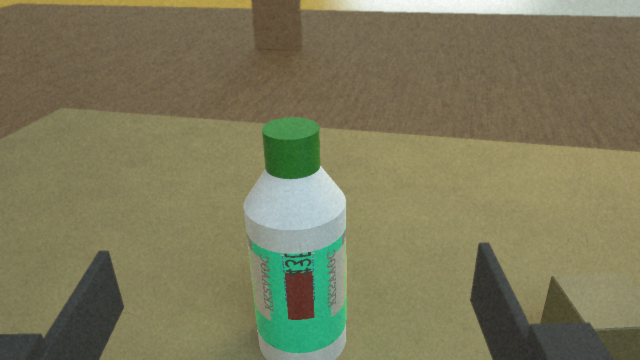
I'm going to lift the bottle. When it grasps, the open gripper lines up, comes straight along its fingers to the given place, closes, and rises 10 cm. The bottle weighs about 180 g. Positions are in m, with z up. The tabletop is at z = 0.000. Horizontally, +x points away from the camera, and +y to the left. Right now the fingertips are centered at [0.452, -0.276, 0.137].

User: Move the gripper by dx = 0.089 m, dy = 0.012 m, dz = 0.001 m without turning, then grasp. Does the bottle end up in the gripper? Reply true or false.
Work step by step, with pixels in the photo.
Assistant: Open fingertips: [159, 152] and [396, 146]
Their height above the table: 0.137 m
Way in: clear.
Between the pads: nothing. They close 0.006 m short of it.
Answer: false

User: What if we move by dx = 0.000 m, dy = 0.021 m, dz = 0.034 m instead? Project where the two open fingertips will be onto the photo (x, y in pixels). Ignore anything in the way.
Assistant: [16, 182] and [411, 173]

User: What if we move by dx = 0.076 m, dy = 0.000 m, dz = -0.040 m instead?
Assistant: [191, 240] and [420, 235]
